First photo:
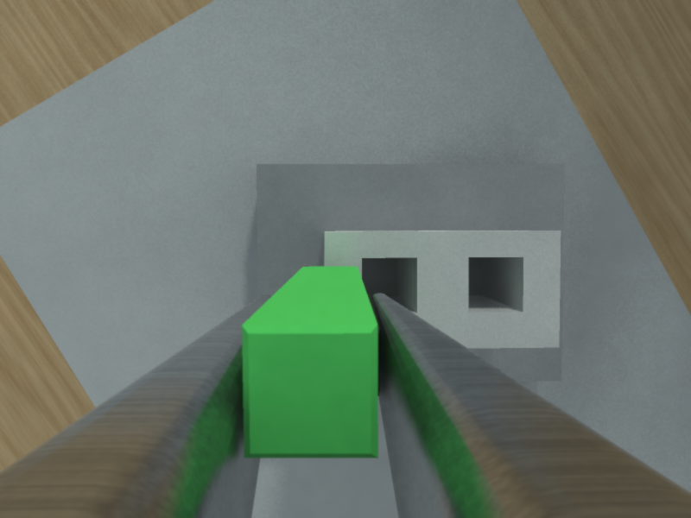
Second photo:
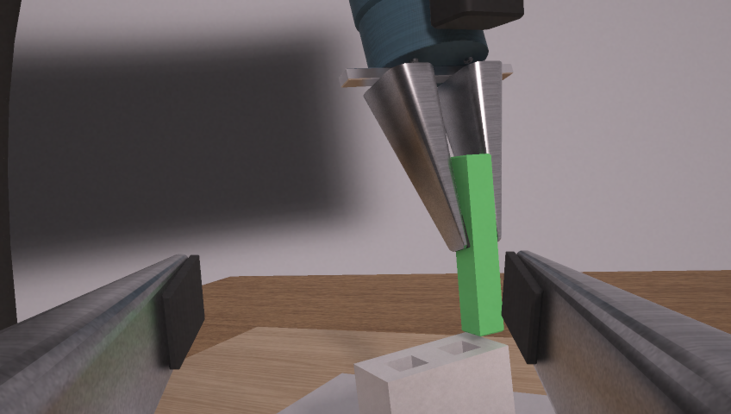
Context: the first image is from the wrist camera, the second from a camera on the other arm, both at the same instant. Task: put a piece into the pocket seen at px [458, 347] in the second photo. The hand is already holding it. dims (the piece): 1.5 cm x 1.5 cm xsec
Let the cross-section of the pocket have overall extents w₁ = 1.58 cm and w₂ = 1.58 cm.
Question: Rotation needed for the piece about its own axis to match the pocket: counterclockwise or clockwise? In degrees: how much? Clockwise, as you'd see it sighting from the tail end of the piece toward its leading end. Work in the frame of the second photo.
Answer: 0°
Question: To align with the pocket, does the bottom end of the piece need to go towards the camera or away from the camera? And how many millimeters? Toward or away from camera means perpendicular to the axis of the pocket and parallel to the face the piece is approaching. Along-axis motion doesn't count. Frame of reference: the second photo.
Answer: 11.2 mm towards
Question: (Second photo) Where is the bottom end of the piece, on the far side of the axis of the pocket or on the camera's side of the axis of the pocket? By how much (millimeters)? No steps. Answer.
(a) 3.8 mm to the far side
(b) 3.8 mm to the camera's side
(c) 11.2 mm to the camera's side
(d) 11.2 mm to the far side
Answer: d
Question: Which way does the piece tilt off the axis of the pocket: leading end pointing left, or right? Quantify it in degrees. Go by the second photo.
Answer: 2° left
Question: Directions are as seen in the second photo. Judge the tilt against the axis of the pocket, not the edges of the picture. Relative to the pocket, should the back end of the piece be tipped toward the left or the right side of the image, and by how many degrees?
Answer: Toward the left side, 2 degrees
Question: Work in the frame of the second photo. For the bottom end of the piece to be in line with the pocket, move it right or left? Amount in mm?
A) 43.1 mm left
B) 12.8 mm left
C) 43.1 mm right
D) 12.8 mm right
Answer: B
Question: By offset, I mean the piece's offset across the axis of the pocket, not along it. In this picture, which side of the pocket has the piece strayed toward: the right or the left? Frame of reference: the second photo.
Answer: It has strayed toward the right.
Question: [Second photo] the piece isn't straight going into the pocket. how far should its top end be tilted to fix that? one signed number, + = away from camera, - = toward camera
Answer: -2°
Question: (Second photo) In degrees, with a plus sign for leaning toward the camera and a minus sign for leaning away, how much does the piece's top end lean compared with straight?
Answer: -2°
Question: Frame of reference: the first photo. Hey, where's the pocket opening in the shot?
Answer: [389, 285]
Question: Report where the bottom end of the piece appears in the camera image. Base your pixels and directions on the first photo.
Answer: [330, 293]
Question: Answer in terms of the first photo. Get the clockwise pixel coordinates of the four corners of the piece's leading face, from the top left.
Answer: [306, 269], [354, 268], [354, 316], [306, 317]
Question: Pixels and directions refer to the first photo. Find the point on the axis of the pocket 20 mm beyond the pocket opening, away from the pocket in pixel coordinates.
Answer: [399, 294]
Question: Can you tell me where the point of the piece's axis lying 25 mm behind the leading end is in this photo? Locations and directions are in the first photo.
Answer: [327, 306]
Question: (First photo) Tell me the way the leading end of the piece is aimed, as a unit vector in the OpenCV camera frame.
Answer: [0.02, -0.05, 1.00]
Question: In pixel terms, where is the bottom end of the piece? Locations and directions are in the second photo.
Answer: [482, 331]
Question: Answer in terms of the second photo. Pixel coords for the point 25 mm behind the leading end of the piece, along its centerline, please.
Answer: [479, 282]
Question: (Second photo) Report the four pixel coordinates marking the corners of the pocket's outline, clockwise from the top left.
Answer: [436, 348], [461, 340], [481, 347], [454, 355]
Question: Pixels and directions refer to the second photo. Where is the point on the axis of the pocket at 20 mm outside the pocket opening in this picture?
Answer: [454, 307]
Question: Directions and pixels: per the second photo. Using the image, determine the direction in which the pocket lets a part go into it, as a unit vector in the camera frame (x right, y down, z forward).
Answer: [0.12, 0.99, 0.06]
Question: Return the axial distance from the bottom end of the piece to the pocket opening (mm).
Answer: 3.9
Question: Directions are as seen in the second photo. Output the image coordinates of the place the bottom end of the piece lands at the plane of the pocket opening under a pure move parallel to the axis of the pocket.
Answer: [483, 338]
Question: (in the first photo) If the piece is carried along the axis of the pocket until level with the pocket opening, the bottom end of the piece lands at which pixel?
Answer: [330, 291]
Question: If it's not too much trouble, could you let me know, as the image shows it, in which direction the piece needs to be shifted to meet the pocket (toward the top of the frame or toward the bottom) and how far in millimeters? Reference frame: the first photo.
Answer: Toward the top of the frame, 1.7 mm
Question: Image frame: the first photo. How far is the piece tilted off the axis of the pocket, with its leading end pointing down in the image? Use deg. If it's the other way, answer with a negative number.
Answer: 0
